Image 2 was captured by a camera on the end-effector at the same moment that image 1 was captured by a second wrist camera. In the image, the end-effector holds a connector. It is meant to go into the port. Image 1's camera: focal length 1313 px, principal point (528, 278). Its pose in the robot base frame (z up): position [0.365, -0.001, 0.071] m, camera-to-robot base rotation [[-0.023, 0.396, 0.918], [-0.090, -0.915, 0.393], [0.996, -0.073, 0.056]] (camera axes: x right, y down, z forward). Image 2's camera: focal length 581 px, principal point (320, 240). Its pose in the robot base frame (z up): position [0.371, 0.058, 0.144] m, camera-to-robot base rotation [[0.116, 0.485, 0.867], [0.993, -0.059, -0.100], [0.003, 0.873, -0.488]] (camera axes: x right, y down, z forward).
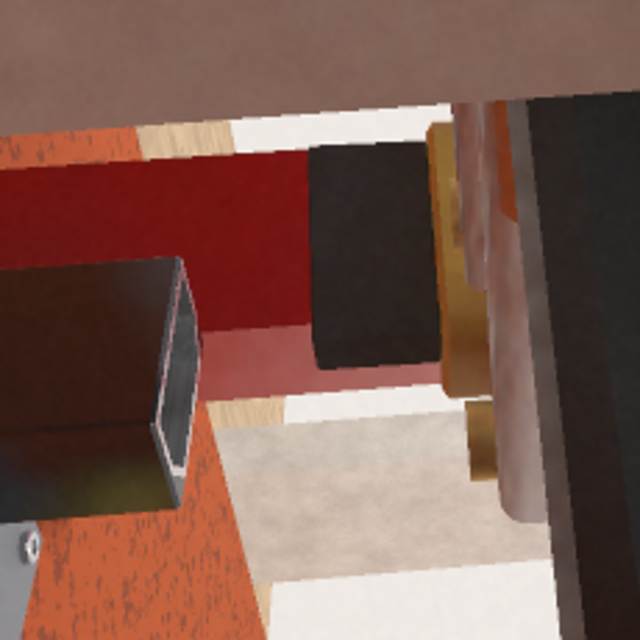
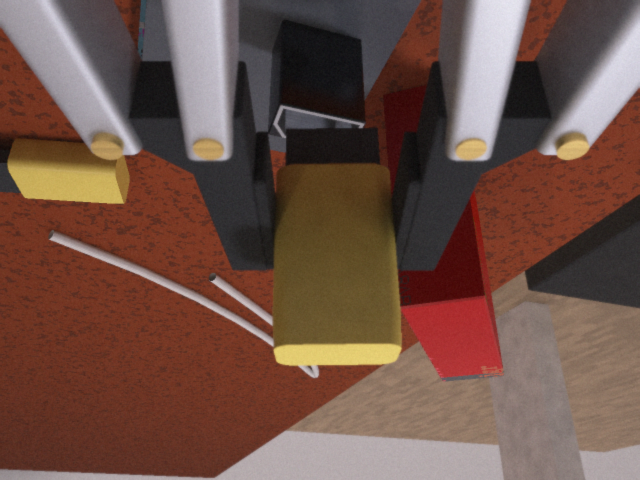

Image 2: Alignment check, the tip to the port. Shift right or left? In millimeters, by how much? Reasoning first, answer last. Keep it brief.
Tip at (331, 140), port at (316, 129)
Gap along the axis ≈ 14.9 mm
Pushed straight in, it lands at (330, 92)
Its miss has a component of 14.7 px right
Scale that way ≈ 3.96 px/mm
Offset = 14.7 / 3.96 = 3.7 mm
So: Left, 3.7 mm
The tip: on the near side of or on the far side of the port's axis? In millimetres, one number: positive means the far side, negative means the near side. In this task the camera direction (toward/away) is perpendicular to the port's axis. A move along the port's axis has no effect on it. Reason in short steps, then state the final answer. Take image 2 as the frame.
Image 2: tip at (331, 140), port at (316, 129)
Image 1: tip at (313, 266), port at (181, 378)
Let g be the gap along the axis, d the offset away from image 2's camera, and s the offset to the right in image 2
s ≈ 3.7 mm
In image 2 it looks 2.6 mm out along the axis: 0.77 g + 0.64 d - 0.01 s = 2.6
In image 1 it looks 12.4 mm out along the axis: 0.98 g + 0.18 d + 0.09 s = 12.4
Solving: g = 14.8 mm, d = -13.7 mm
So: -13.7
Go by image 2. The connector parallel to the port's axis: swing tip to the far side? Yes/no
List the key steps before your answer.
Tip at (331, 140)
50 mm back along its center line: (337, 353)
If it were straight, that would be at (334, 350)
The difference has a component of 3.7 px to the far side
At about 1.69 px/mm, that's 3.7 / 1.69 = 2.2 mm
Its tail end leans asin(2.2 / 50) = 3° that way, so its tip points to the near side
So: Yes
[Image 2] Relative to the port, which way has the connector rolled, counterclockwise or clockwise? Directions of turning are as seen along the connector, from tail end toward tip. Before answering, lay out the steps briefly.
Across its tip, its midline runs from (287, 141) to (375, 140)
Matched to the port, that would run from (288, 132) to (372, 148)
So it's rolled about 18° counterclockwise
So: Counterclockwise
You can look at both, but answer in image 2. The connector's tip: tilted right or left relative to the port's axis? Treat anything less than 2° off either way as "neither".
neither
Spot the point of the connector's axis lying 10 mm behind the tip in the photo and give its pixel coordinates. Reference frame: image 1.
(422, 260)
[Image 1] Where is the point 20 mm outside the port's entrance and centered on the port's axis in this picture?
(383, 363)
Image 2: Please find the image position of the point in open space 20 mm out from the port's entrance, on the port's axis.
(316, 192)
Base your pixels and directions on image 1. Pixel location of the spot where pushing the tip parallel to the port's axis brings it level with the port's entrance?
(150, 278)
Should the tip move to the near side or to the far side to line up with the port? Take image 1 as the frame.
Far side
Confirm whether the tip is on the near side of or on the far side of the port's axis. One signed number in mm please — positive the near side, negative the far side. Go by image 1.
10.3
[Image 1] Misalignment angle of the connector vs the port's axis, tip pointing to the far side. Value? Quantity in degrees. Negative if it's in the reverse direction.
-2
